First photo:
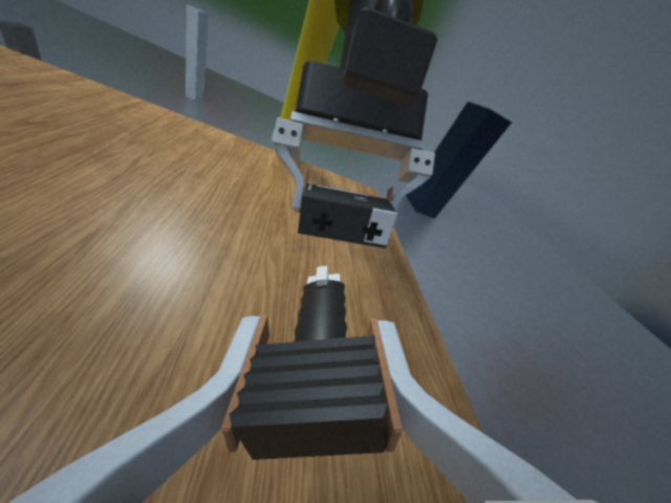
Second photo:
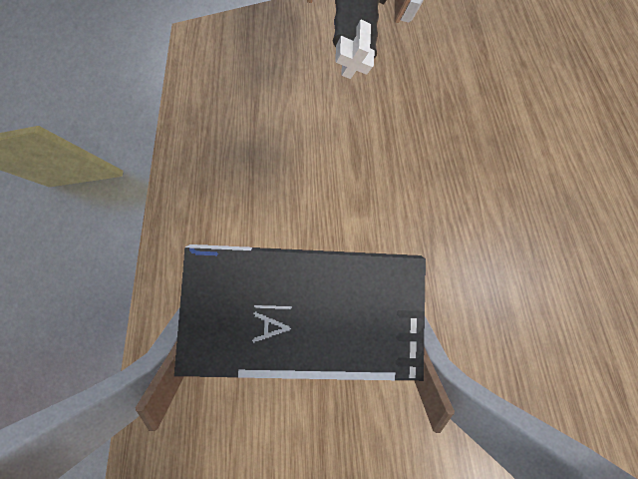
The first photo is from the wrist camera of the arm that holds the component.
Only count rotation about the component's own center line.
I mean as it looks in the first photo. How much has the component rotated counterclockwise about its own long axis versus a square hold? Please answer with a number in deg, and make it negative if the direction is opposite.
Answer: +11

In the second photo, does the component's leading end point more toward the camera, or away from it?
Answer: toward

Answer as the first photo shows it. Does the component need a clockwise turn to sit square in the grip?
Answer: yes
